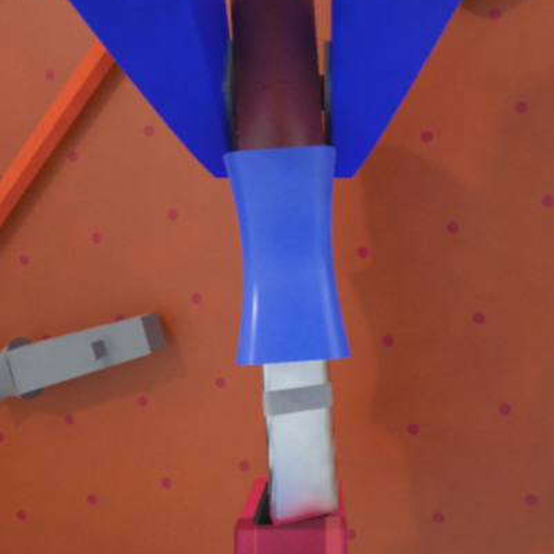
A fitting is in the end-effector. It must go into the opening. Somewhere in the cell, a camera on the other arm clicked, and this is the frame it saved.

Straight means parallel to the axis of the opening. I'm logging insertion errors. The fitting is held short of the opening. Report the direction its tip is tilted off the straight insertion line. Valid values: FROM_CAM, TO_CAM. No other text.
FROM_CAM

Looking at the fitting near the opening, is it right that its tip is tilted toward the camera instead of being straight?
No

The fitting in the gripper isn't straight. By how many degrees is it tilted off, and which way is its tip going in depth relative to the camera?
3°, tip away from the camera

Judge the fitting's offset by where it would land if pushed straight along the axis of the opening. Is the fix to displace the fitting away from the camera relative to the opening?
Yes

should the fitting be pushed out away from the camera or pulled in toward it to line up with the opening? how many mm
pushed out away from the camera, 2.2 mm

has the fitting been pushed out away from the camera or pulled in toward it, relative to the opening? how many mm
pulled in toward the camera, 2.2 mm

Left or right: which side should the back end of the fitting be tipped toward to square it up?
Right

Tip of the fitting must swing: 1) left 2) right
1

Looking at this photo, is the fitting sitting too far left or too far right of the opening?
It's sitting too far right.

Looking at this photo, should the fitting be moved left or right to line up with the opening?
It should be moved left.

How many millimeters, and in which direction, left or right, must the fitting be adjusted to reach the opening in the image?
2.1 mm, left
